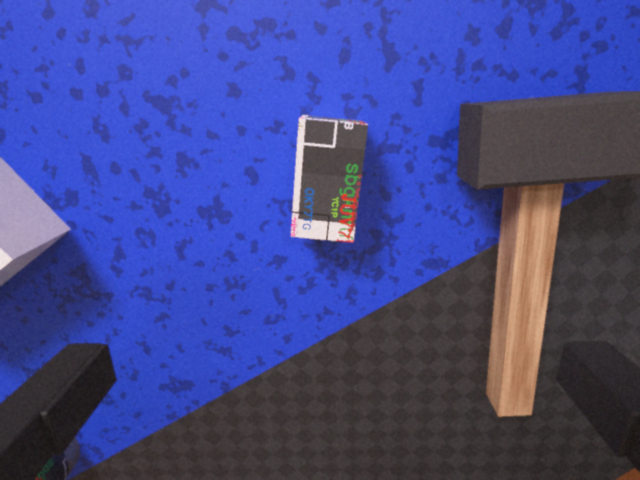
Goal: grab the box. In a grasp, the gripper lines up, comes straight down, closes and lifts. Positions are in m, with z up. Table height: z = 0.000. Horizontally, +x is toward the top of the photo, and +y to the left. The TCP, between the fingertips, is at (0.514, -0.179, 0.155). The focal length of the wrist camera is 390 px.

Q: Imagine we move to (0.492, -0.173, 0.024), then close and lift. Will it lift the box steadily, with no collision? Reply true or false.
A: false

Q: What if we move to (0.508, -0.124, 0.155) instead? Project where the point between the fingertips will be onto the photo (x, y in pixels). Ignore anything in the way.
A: (107, 378)

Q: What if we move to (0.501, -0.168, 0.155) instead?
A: (289, 403)

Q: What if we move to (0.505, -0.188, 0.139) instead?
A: (364, 351)
